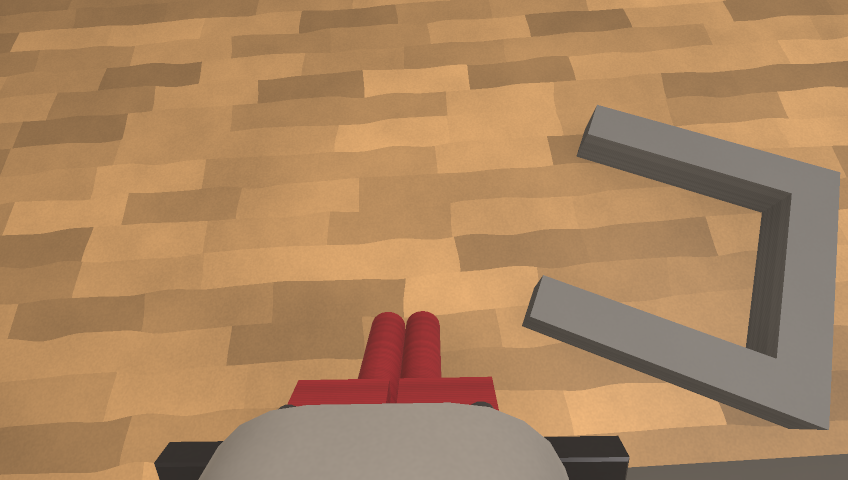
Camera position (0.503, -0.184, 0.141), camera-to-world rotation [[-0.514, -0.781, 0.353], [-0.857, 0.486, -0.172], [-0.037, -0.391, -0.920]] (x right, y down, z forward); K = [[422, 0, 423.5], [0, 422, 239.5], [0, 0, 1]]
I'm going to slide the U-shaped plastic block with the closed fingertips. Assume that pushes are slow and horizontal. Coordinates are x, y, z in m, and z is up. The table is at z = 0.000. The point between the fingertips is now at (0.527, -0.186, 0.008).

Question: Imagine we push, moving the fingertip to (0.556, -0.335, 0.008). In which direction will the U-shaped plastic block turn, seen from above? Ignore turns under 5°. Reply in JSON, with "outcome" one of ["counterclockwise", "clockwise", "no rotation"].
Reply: {"outcome": "clockwise"}

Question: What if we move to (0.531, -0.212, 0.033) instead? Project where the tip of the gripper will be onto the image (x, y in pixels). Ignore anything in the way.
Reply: (475, 264)
